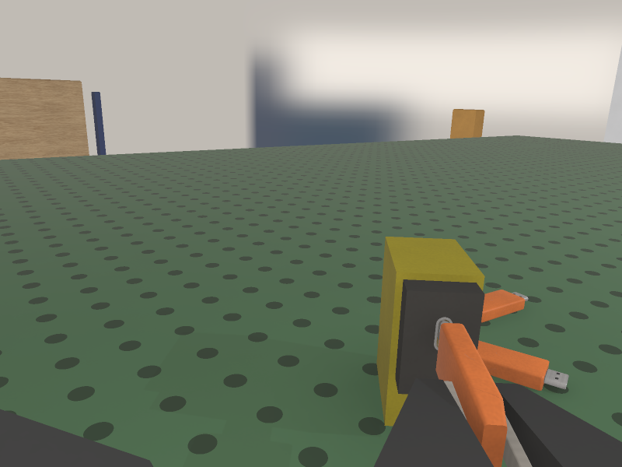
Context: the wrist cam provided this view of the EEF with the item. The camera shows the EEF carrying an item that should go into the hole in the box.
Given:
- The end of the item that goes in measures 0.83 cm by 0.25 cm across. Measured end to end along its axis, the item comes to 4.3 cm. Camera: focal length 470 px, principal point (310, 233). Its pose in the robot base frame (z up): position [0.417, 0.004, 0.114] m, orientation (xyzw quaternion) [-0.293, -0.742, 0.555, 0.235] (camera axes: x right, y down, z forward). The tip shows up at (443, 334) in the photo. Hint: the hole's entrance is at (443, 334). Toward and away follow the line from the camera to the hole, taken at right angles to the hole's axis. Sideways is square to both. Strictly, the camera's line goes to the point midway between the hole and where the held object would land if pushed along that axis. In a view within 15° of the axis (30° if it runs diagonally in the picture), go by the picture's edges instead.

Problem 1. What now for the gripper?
It's lined up and straight, so guide it straight in.
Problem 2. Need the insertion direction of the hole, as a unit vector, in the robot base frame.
[-0.74, -0.67, 0.00]
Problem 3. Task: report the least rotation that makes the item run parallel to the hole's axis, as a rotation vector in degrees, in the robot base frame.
[0, 0, 0]
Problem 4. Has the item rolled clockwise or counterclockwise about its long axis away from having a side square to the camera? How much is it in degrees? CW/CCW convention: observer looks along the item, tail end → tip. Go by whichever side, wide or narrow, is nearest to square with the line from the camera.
26.2° clockwise
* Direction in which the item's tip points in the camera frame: [0.07, -0.27, 0.96]
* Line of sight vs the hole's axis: 29.8°
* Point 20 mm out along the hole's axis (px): (461, 376)
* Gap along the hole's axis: 0 mm
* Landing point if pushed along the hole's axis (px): (443, 334)
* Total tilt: 0.0°
